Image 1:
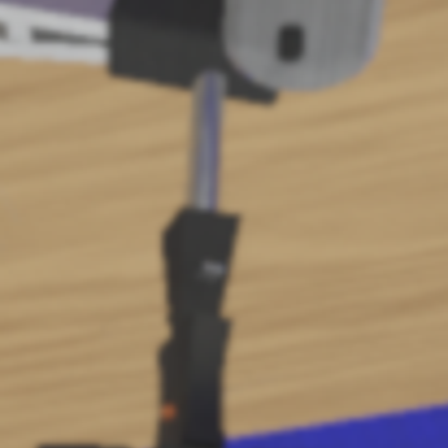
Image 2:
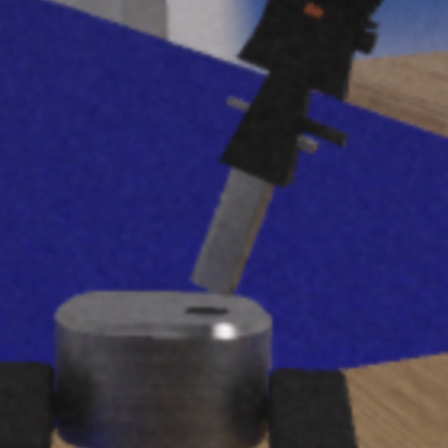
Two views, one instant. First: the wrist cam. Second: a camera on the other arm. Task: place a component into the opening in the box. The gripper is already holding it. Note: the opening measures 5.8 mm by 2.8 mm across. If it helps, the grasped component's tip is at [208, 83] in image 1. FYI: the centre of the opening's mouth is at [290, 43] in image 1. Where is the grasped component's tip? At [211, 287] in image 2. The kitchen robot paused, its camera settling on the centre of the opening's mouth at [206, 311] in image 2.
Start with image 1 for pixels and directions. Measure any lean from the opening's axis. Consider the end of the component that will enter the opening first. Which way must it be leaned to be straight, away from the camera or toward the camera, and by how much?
Away from the camera, 18°
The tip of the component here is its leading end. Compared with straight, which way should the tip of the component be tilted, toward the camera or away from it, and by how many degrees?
Away from the camera, 18°
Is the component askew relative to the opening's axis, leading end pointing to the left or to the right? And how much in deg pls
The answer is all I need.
right, 1°
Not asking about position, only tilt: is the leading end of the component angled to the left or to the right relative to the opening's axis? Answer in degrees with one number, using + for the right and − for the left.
+1
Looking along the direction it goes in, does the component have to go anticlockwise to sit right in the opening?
Yes
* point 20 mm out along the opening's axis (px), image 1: [288, 195]
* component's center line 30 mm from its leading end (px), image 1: [191, 369]
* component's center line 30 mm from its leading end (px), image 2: [302, 49]
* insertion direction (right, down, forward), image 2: [-0.02, 0.94, 0.35]
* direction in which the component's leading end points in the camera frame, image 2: [-0.33, 0.88, 0.35]
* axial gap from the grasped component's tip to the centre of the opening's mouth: 5.6 mm
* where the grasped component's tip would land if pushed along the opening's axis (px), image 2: [209, 332]
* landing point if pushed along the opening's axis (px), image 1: [210, 42]
